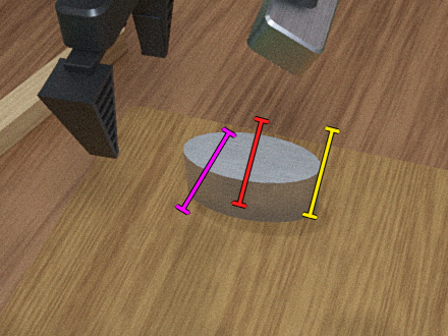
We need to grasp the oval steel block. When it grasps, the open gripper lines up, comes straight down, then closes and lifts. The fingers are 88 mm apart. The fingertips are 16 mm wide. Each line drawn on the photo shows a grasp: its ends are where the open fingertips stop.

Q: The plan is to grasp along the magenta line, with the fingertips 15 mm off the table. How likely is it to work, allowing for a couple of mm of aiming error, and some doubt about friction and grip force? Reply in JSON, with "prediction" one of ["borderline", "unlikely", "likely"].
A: {"prediction": "unlikely"}
